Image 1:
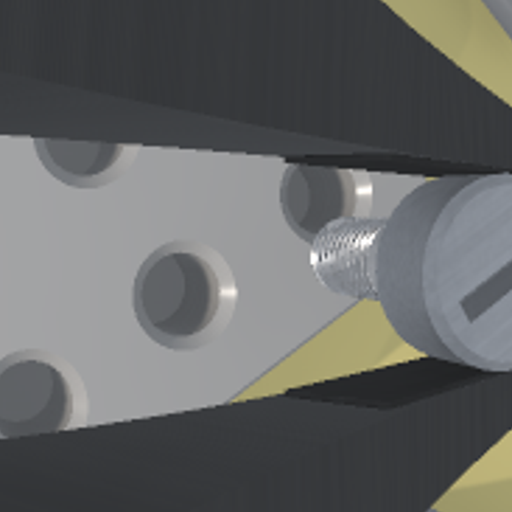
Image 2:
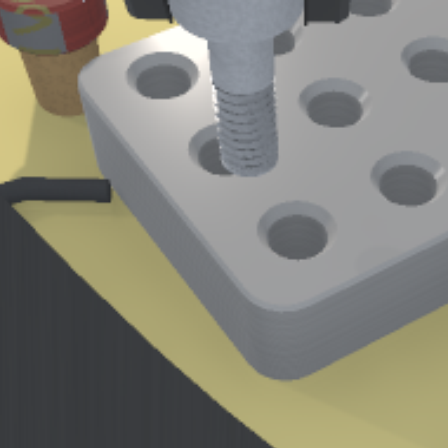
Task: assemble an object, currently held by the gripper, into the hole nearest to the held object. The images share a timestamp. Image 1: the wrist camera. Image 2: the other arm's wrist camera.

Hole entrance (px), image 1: [327, 195]
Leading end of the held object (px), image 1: [344, 255]
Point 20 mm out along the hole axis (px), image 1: [384, 192]
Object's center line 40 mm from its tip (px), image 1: [497, 271]
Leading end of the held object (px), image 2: [249, 158]
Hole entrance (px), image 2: [297, 229]
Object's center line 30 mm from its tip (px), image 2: [237, 8]
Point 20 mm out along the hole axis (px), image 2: [296, 149]
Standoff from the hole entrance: 0.015 m
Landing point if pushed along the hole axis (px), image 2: [253, 216]
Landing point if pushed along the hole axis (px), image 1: [305, 252]
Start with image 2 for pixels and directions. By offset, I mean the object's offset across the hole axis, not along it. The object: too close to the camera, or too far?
Too far
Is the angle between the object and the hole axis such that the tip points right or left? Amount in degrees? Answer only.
Right, 1°
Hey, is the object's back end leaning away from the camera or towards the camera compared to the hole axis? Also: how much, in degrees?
0°
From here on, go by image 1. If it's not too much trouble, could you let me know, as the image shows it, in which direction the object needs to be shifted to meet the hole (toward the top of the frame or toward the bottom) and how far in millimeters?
Toward the top of the frame, 9 mm
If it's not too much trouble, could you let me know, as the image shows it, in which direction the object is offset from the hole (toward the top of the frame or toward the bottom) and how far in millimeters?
Toward the bottom of the frame, 9 mm
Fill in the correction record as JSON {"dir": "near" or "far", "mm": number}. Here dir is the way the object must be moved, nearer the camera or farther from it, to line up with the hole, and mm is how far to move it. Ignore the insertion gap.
{"dir": "far", "mm": 4}
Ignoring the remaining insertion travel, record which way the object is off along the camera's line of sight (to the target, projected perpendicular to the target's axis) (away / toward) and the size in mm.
Toward, 4 mm
